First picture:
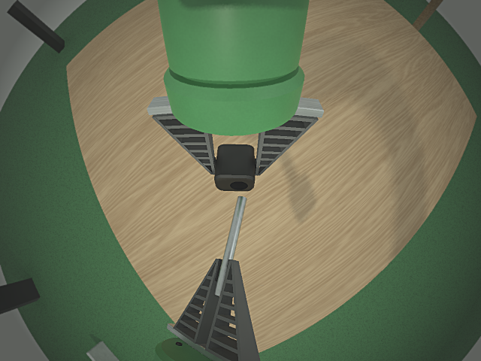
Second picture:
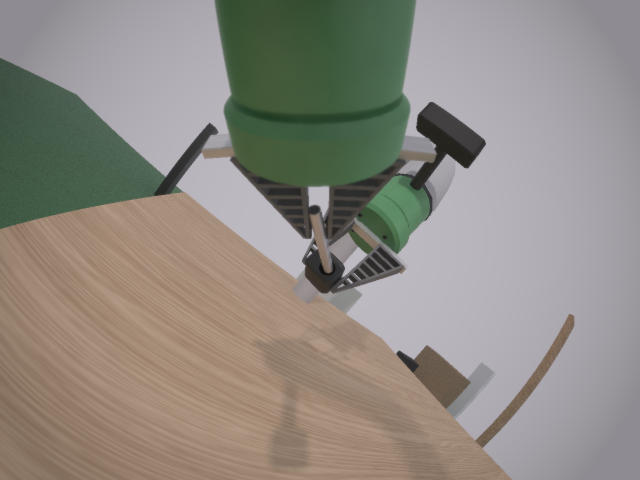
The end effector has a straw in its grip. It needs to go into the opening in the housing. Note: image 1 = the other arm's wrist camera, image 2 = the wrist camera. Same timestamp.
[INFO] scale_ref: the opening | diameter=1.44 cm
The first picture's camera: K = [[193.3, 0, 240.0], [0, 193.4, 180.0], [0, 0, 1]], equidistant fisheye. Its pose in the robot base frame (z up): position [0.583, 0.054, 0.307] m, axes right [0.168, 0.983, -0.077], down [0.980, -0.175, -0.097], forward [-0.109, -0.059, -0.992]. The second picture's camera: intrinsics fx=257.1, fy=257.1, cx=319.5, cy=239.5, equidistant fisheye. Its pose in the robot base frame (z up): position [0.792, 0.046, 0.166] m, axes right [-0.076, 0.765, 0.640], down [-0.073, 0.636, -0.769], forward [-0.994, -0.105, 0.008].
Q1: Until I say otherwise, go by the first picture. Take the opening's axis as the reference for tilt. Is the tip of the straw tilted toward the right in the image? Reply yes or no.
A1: yes
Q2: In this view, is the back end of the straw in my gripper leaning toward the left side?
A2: Yes
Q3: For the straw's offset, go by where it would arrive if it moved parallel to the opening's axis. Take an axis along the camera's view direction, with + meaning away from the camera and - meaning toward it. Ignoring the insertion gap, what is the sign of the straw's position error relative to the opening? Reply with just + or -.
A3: +
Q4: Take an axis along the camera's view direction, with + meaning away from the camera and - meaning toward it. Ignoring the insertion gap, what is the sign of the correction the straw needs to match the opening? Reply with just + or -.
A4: -
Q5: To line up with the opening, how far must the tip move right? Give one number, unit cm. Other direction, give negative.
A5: -0.30
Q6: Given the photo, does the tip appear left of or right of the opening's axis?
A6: Right
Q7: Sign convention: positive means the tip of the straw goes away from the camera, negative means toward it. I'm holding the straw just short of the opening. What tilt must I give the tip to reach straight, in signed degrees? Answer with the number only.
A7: 6
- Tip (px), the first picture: x=242, y=197
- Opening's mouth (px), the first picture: x=238, y=185
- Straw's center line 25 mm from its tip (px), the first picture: x=235, y=228
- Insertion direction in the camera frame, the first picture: [0.02, -0.87, 0.50]
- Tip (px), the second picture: x=328, y=268
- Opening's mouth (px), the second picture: x=327, y=267
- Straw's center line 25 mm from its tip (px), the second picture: x=324, y=253
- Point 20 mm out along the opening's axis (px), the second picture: x=330, y=258
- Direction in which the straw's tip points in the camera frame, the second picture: [0.13, 0.53, 0.84]
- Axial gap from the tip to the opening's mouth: 0.91 cm
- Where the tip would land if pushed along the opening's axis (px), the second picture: x=327, y=272
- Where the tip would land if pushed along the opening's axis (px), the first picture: x=242, y=187
